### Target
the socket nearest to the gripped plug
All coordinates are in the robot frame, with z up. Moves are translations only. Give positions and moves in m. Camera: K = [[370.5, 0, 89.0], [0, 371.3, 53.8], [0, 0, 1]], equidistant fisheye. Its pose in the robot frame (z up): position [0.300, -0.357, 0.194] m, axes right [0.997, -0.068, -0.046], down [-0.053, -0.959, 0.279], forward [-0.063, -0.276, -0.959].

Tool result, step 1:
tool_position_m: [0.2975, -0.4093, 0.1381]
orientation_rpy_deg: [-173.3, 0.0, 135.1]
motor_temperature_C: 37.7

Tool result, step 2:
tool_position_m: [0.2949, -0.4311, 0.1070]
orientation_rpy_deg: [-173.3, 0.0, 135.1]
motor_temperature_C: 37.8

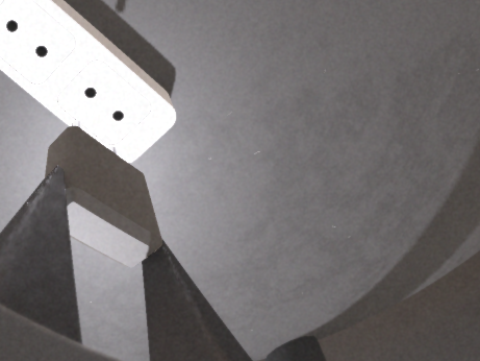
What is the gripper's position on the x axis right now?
0.2949
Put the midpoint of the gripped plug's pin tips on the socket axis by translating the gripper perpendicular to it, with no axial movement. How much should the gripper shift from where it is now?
[0.0034, -0.0030, 0.0000]
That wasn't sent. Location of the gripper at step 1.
[0.2975, -0.4093, 0.1381]
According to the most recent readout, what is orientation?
[-173.3, 0.0, 135.1]
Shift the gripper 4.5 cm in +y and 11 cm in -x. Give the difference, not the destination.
[-0.1100, 0.0450, 0.0000]
